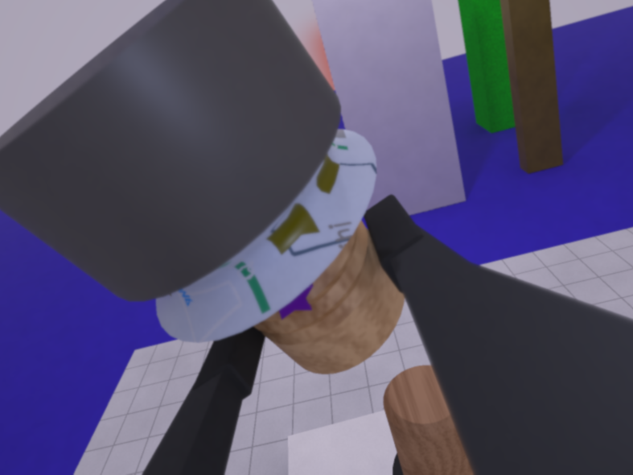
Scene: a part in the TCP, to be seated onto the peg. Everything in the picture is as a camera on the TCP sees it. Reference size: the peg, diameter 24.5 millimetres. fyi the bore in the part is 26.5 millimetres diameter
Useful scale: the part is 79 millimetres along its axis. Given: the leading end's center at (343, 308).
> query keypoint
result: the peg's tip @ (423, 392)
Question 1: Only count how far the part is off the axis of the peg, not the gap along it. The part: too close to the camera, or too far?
Too close
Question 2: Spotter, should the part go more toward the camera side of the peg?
No
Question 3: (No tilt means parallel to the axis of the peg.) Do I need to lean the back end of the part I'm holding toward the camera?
No.
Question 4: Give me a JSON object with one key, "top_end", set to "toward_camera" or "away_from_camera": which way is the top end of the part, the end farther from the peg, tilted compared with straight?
{"top_end": "toward_camera"}
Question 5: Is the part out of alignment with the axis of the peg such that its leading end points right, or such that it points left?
right
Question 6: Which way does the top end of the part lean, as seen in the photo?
Left
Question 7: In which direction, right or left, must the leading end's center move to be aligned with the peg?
right
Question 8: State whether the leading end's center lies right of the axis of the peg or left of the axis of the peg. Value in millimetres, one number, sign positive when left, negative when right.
14.8
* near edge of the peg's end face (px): (434, 422)
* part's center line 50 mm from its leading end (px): (214, 173)
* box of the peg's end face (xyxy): [388, 365, 460, 423]
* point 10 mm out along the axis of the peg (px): (417, 366)
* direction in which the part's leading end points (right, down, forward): [0.55, 0.68, 0.49]
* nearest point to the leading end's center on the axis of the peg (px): (397, 289)
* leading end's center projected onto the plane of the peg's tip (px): (374, 411)
